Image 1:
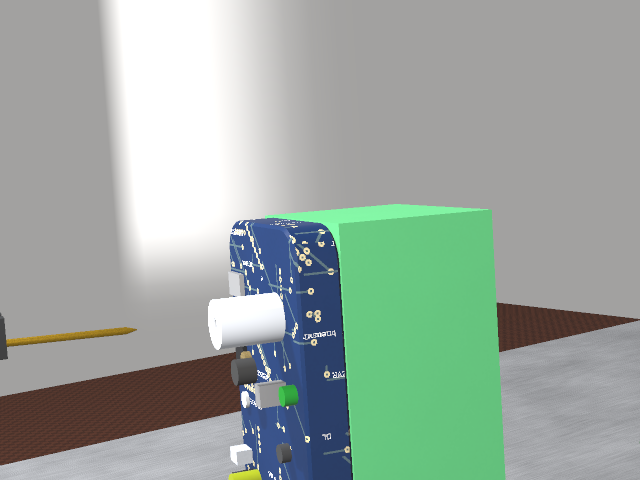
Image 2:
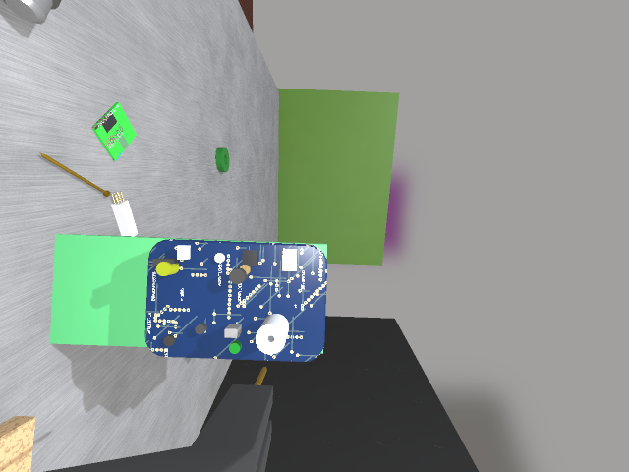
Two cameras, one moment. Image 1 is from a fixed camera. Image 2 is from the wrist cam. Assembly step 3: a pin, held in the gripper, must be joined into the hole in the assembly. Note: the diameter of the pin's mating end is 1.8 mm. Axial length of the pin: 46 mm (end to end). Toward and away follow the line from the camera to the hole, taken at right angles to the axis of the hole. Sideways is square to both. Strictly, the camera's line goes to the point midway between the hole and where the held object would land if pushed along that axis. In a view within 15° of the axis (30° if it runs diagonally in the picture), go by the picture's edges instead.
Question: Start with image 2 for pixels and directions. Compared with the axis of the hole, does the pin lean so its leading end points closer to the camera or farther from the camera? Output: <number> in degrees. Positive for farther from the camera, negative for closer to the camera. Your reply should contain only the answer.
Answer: 5.0
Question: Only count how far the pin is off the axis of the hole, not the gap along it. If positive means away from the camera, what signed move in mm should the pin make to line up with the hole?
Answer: -1.5 mm
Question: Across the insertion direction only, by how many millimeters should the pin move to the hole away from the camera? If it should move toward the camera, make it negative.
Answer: -1.5 mm
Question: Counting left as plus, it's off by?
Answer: -2.2 mm
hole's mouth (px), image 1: [214, 324]
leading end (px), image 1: [137, 329]
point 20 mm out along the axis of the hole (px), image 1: [136, 334]
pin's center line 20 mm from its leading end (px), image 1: [53, 338]
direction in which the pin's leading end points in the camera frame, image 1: [0.96, -0.08, 0.27]
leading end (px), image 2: [265, 366]
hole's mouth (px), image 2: [270, 339]
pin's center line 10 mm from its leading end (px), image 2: [260, 378]
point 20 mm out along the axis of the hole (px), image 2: [261, 360]
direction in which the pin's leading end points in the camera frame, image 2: [-0.01, 0.10, 0.99]
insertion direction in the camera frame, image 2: [0.00, 0.01, 1.00]
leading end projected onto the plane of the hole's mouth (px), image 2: [274, 344]
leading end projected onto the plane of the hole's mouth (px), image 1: [216, 319]
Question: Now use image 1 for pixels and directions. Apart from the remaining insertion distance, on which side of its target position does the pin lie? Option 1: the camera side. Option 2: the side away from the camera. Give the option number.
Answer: 1
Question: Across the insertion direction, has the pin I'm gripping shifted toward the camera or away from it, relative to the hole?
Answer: It has shifted toward the camera.
